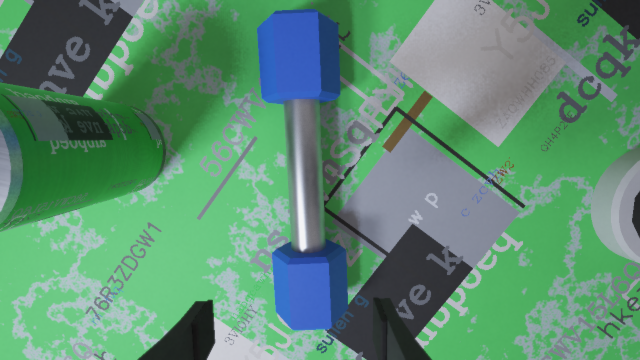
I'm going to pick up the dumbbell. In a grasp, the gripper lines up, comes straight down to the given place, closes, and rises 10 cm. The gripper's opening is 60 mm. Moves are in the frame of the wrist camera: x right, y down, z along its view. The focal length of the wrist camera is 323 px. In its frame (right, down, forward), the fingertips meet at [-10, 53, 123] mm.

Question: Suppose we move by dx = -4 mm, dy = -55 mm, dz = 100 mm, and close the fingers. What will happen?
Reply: It's held firmly, and lifts cleanly.

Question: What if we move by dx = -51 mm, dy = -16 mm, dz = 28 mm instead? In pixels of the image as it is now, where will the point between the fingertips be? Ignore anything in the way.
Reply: [188, 258]

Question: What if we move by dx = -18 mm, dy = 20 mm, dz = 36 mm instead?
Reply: [263, 328]
